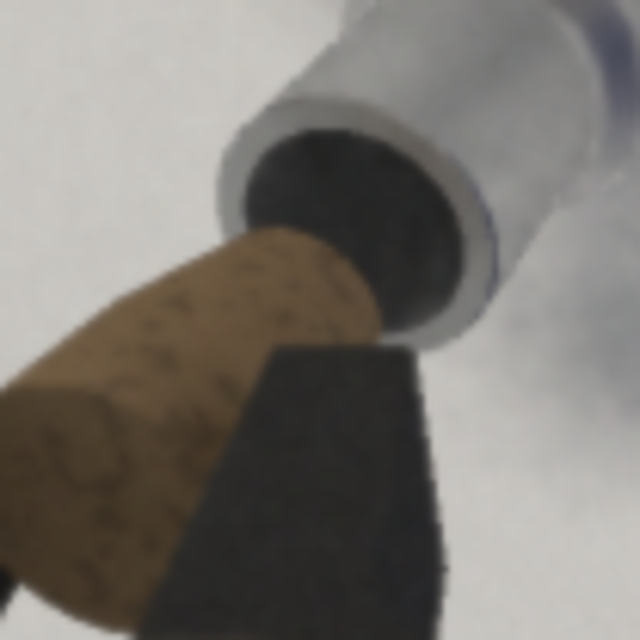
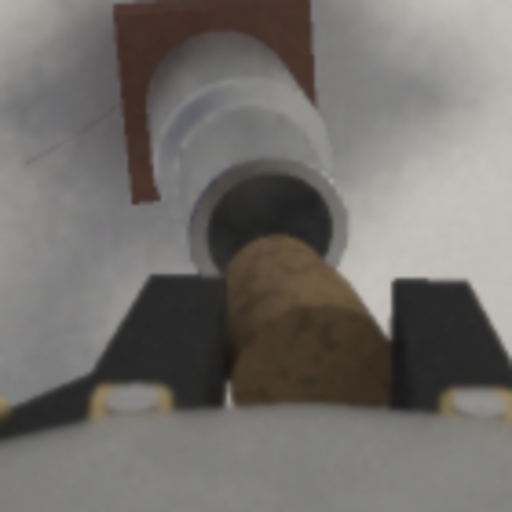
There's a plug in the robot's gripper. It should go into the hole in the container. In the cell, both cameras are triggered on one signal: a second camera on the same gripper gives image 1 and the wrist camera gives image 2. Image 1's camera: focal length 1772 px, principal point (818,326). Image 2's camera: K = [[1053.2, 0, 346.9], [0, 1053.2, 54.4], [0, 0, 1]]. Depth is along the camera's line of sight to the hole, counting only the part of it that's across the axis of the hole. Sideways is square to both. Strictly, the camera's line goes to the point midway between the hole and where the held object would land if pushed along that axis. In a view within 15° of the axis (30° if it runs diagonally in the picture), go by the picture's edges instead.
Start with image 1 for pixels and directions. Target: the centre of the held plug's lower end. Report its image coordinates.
(294,310)

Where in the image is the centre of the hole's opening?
(354,234)

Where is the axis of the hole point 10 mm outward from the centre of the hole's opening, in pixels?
(300,296)

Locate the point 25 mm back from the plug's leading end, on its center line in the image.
(103,507)

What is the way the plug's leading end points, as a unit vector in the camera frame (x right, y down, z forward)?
[0.22, -0.49, 0.84]

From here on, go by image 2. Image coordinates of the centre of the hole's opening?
(270,233)

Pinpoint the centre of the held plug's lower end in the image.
(273,282)

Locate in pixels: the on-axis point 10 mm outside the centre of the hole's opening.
(280,260)

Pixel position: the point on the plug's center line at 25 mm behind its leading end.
(313,378)

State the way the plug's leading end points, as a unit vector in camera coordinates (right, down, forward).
[-0.25, -0.23, 0.94]

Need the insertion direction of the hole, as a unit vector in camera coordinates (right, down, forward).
[-0.21, -0.21, 0.95]

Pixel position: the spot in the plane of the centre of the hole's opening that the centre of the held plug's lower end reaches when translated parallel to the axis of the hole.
(259,242)

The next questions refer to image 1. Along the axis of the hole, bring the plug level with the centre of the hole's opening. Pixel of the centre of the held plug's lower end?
(370,221)

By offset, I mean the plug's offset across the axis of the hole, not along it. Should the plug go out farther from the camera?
Yes

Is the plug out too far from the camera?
No
